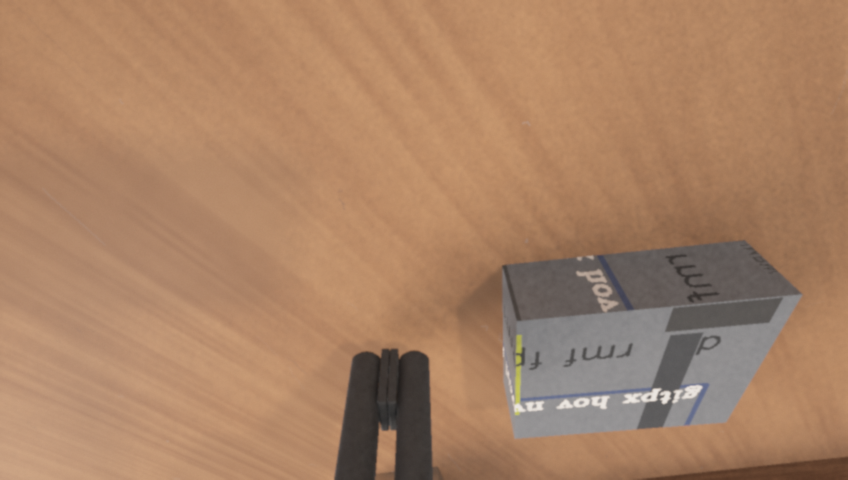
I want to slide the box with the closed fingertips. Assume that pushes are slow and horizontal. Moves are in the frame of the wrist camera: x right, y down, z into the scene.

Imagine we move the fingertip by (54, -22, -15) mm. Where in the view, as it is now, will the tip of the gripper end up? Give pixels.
(587, 298)

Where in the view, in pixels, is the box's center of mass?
(619, 347)

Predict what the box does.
It slides, and turns clockwise by about 30° (seen from above).
